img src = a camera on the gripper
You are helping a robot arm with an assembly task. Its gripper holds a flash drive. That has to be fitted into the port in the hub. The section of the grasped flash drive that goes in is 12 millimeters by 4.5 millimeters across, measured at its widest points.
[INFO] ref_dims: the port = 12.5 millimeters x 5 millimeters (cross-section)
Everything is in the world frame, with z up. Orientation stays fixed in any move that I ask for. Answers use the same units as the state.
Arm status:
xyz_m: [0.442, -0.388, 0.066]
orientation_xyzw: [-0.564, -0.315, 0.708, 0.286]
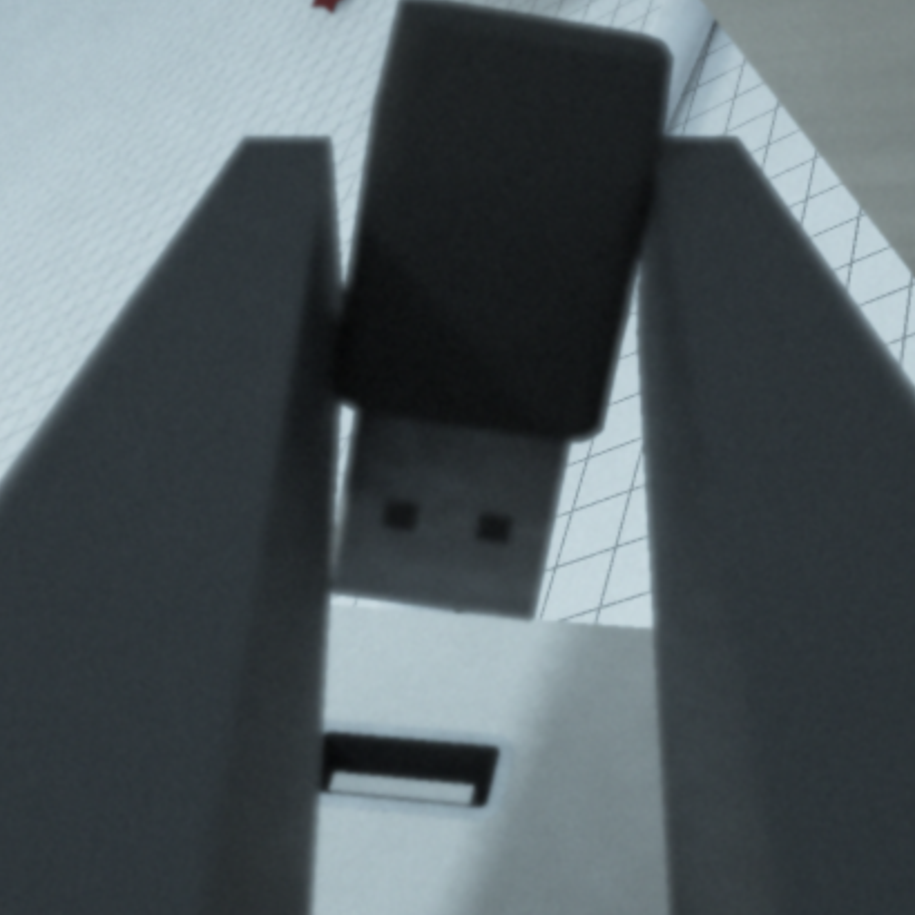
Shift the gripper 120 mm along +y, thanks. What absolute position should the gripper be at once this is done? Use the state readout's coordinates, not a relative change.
[0.442, -0.268, 0.066]
